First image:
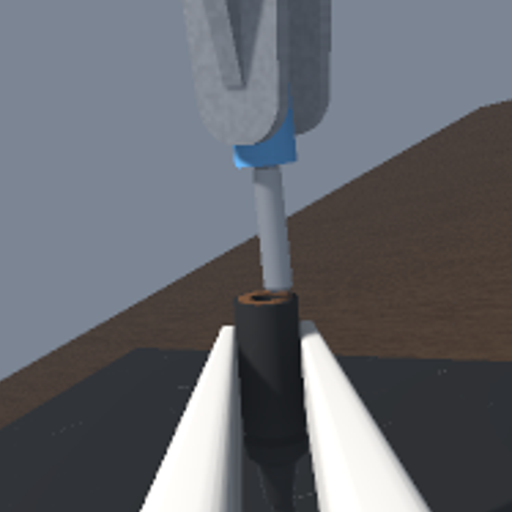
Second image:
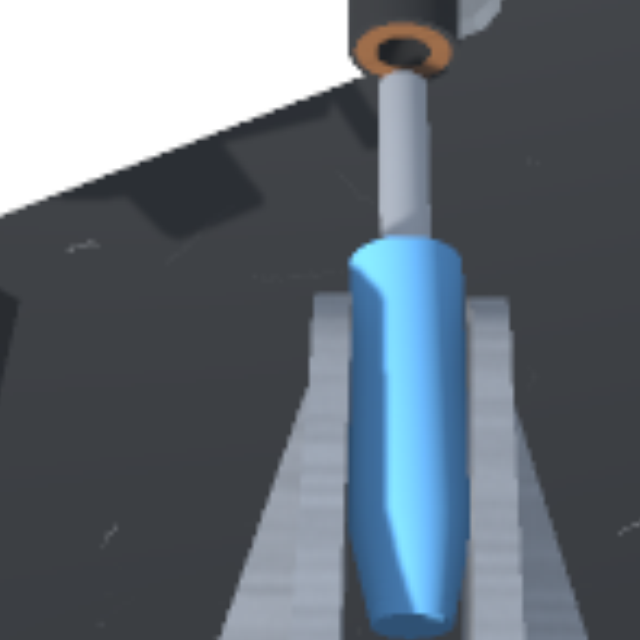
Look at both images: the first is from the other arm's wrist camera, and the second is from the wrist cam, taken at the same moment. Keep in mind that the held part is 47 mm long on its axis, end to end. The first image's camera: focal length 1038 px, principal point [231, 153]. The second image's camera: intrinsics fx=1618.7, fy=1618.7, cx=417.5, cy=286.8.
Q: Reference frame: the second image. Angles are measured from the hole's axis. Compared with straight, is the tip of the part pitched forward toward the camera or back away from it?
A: The tip is pitched back away from the camera.
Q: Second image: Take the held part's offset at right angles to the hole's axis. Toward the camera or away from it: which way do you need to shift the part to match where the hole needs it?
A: Toward
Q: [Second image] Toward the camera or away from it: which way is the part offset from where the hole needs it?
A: Away
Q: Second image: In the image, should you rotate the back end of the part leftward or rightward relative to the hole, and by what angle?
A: Leftward, 2°
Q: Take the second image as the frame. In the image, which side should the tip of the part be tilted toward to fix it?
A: Right
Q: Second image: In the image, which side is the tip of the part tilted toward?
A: Left
